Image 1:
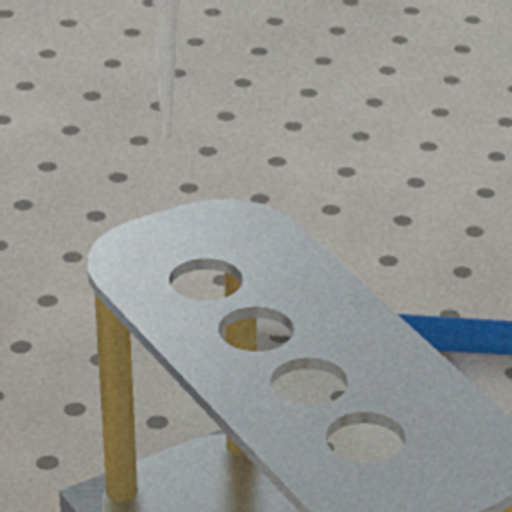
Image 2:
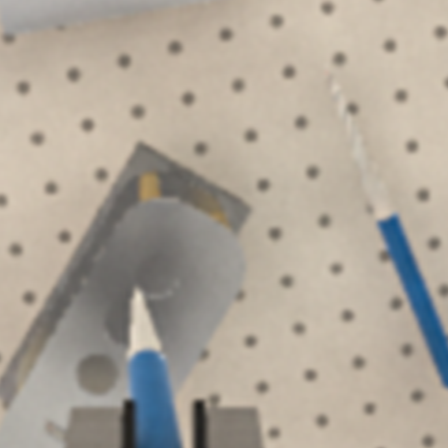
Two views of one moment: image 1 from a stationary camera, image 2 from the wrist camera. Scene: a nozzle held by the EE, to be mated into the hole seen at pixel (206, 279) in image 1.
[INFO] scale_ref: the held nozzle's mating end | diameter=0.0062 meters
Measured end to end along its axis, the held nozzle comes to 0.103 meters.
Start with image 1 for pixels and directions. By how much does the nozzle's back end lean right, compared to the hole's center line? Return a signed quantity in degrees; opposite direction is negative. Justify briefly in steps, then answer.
Leading end at (166, 135)
10 mm back along its center line: (166, 69)
If it were straight, that would be at (164, 70)
The difference has a component of 1.7 px right
At about 7.74 px/mm, that's 1.7 / 7.74 = 0.2 mm
Its back end leans asin(0.2 / 10) = 1° that way, so its leading end points left
Answer: 1
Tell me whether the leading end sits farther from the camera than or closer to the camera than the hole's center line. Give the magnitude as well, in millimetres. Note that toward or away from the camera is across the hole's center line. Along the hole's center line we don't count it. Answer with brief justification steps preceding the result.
Image 1: leading end at (166, 135), hole at (206, 279)
Image 2: leading end at (136, 292), hole at (155, 276)
Let g be the gap along the axis, d the offset away from image 1's camera, and s the offset to the right in image 1
s ≈ -5.0 mm
In image 1 it looks 19.3 mm out along the axis: 0.82 g + 0.58 d + 0.01 s = 19.3
In image 2 it looks -4.2 mm across the axis (right is positive): 0.9 d + 0.43 s = -4.2
Solving: g = 25.2 mm, d = -2.3 mm
Answer: 2.3 mm closer
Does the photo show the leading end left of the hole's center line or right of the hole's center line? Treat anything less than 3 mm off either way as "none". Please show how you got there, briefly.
Leading end at (166, 135), hole at (206, 279)
Gap along the axis ≈ 25.3 mm
Pushed straight in, it lands at (171, 288)
Its miss has a component of 35.3 px left
Scale that way ≈ 7.1 px/mm
Offset = 35.3 / 7.1 = 5.0 mm
Answer: left
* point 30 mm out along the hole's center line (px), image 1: (203, 96)
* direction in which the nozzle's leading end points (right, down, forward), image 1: [-0.11, 0.79, 0.60]
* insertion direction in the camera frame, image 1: [-0.09, 0.78, 0.62]
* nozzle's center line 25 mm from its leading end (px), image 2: (141, 327)
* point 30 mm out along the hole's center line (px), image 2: (159, 312)
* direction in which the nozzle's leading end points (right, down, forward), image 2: [-0.06, -0.16, 0.99]
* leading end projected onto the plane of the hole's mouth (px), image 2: (136, 264)
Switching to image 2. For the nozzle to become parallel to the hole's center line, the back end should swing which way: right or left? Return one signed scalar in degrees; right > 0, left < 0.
-2
